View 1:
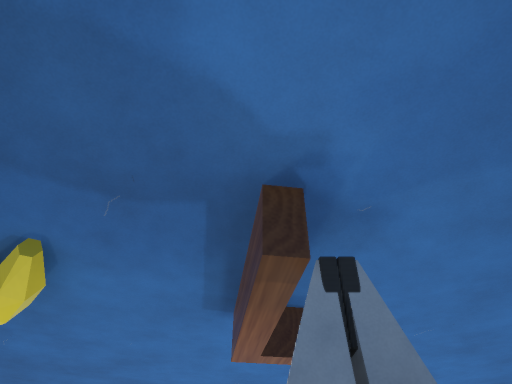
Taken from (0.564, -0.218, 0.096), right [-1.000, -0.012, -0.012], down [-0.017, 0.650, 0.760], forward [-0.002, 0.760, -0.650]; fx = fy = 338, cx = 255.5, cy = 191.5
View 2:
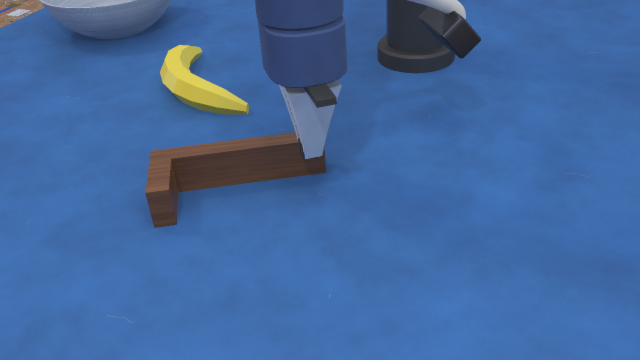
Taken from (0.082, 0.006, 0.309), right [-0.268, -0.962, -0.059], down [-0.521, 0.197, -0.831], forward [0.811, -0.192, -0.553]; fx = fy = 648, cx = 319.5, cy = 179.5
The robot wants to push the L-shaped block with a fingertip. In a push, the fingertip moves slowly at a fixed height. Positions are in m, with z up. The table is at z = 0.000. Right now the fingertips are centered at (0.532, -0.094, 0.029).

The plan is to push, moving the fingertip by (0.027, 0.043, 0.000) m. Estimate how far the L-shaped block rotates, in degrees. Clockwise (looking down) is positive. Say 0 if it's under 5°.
-13
